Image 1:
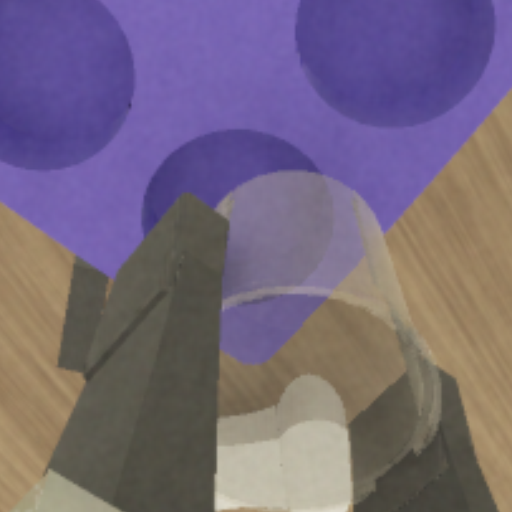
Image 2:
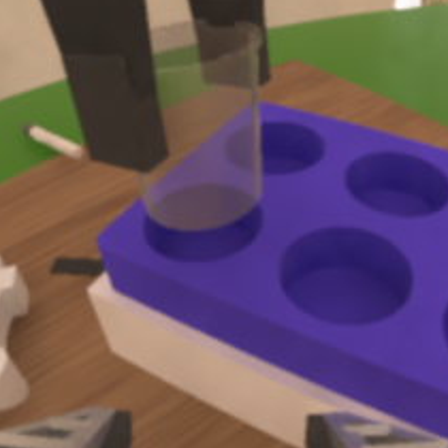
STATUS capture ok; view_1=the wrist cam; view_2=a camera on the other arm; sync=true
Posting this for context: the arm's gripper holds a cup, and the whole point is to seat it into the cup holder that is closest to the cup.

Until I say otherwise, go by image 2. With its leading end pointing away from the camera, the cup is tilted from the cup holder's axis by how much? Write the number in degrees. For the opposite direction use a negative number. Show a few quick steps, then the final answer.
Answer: If it were straight, the cup would be seen about 53° from end-on
It's seen about 57° from end-on
Its rear end leans 57 - 53 = 4° away from the camera, so its leading end points towards the camera
Answer: -4

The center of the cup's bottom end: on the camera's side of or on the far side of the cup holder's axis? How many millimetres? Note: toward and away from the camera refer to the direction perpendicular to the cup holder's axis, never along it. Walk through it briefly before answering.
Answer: Image 2: leading end at (203, 194), cup holder at (202, 219)
Image 1: leading end at (293, 254), cup holder at (237, 221)
Let g be the gap along the axis, d the offset away from image 2's camera, and s the offset to the right in image 2
s ≈ 1.3 mm
In image 2 it looks 7.7 mm out along the axis: 0.77 g + 0.64 d = 7.7
In image 1 it looks 10.7 mm across the axis (right is positive): -1.0 d - 0.01 s = 10.7
Solving: g = 18.9 mm, d = -10.7 mm
Answer: Camera's side, 10.7 mm

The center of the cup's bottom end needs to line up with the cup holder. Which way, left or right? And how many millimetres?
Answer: Left, 1.3 mm
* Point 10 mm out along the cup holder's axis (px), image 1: (238, 241)
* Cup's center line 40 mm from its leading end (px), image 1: (293, 379)
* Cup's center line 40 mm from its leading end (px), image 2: (181, 70)
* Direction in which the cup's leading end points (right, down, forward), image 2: [0.11, 0.74, 0.66]
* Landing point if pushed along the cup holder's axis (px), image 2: (209, 239)
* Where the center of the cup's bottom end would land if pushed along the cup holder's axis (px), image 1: (287, 214)
